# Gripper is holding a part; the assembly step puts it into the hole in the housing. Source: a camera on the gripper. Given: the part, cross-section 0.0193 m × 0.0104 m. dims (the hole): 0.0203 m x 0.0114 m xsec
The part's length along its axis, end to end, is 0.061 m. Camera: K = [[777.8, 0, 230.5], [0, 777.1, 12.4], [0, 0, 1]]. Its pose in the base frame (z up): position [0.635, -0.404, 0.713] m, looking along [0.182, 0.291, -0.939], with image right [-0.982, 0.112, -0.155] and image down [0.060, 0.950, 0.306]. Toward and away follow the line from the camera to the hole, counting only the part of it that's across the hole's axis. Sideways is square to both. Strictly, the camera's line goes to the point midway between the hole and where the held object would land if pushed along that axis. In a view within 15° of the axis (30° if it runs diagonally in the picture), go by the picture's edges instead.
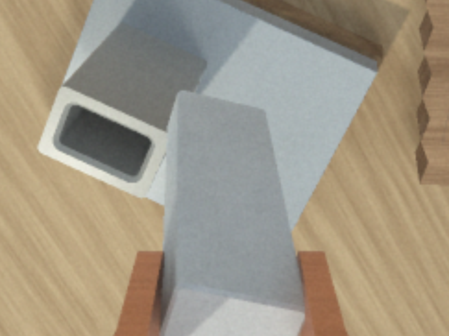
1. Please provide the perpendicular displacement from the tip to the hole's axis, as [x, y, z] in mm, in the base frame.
[28.3, 7.4, 0.0]
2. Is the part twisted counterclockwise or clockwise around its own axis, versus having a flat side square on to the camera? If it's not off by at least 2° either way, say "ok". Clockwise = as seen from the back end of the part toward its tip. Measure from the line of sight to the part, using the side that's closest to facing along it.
Clockwise
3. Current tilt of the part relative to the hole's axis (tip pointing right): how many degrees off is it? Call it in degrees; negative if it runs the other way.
-12
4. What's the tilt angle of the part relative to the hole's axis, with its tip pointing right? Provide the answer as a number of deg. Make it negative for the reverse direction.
-12
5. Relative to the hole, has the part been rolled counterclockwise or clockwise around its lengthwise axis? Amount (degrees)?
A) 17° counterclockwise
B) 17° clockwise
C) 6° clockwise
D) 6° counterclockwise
D
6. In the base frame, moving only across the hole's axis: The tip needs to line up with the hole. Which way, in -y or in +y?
+y
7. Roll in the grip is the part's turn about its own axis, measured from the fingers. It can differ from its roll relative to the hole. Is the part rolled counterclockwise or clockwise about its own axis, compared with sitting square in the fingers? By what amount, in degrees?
Clockwise, 17°
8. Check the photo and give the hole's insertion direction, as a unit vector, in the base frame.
[0.00, 0.00, -1.00]
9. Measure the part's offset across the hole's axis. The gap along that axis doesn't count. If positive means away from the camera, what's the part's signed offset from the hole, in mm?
-22 mm
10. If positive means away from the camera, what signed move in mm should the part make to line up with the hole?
+22 mm
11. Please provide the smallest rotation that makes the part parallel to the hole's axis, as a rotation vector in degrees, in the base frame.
[4, 12, 0]
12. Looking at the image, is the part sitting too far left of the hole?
No
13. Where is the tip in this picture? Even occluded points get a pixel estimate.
(216, 119)
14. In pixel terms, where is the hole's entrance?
(103, 143)
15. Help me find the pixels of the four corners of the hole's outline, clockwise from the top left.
(70, 104), (152, 141), (135, 181), (55, 144)
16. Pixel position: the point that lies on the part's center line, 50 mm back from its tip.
(229, 276)
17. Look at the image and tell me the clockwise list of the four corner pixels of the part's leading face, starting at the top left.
(180, 90), (263, 110), (250, 147), (169, 128)
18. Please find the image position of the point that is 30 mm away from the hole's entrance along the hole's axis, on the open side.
(54, 215)
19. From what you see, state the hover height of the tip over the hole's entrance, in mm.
6 mm
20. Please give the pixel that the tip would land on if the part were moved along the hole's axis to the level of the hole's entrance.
(220, 108)
